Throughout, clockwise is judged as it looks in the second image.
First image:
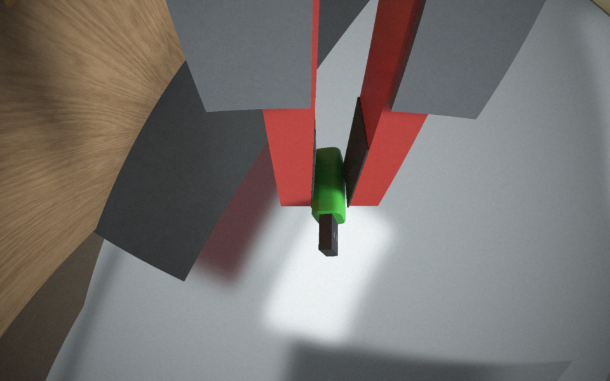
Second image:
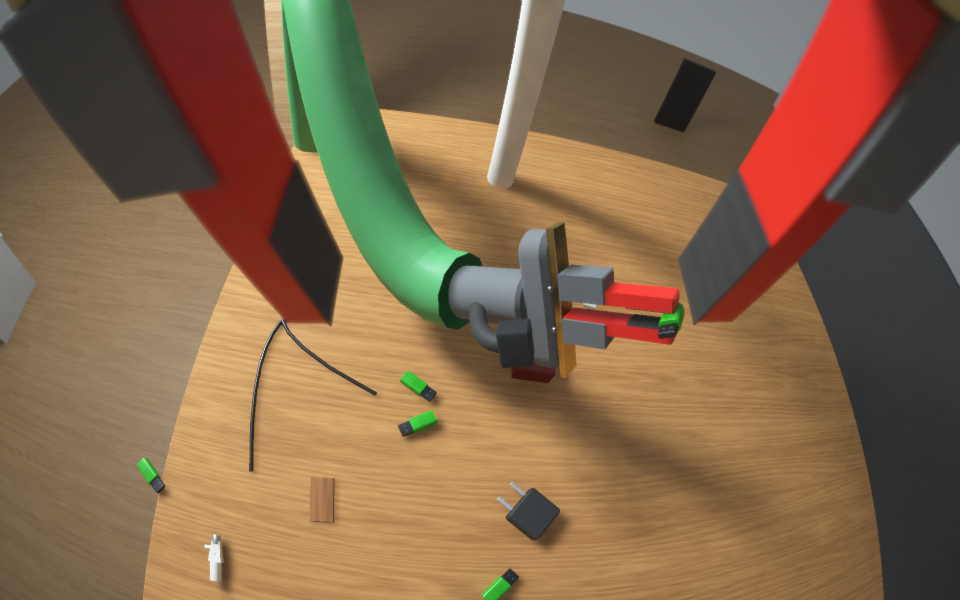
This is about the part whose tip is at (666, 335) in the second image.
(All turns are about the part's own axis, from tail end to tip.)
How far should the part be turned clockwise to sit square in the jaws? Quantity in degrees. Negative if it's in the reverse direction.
+16
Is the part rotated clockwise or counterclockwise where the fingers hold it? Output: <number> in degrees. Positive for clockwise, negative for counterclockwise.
-16
